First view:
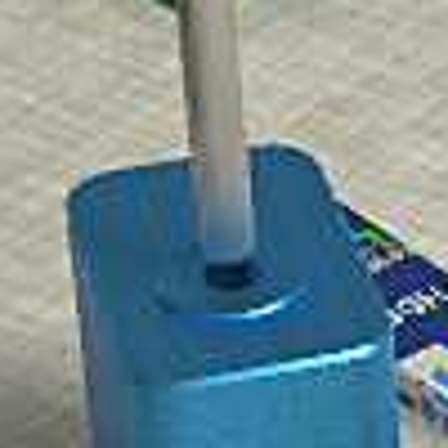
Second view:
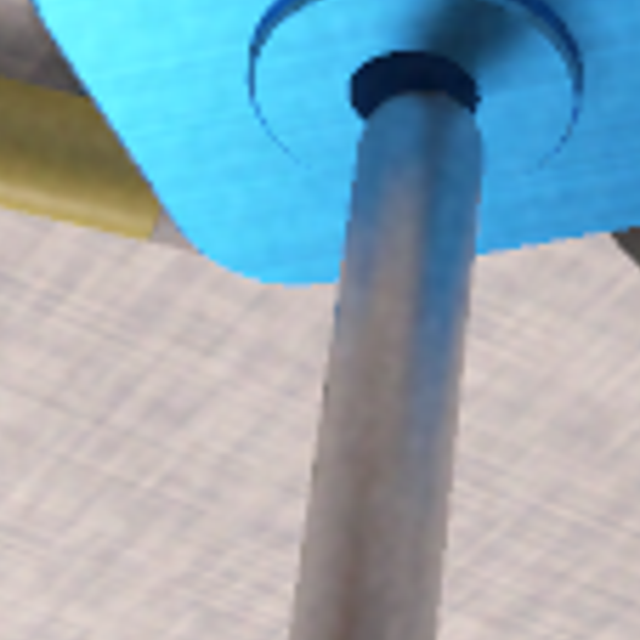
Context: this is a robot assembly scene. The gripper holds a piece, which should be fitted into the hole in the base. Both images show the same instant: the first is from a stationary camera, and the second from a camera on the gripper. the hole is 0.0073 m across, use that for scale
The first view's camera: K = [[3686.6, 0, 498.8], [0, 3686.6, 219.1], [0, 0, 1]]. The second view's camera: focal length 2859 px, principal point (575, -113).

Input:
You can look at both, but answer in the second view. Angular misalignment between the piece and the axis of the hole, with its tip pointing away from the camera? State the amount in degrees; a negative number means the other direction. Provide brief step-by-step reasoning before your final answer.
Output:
If it were straight, the piece would be seen about 49° from end-on
It's seen about 48° from end-on
Its tail end leans 49 - 48 = 1° nearer to the camera, so its tip points further from the camera
=> 1
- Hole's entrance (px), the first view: (232, 274)
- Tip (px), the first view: (228, 262)
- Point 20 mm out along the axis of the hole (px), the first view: (220, 133)
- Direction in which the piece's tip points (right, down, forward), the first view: [0.04, 0.83, 0.55]
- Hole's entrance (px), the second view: (413, 95)
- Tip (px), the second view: (426, 107)
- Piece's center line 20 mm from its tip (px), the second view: (390, 408)
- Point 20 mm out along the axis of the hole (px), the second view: (383, 393)
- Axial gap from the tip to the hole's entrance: 1.2 mm
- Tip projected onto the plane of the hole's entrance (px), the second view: (428, 90)
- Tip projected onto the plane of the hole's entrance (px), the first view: (229, 270)

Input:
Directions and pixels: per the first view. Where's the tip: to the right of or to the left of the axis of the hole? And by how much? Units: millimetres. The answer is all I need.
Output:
0.3 mm left

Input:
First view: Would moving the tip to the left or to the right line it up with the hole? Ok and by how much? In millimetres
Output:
0.3 mm right
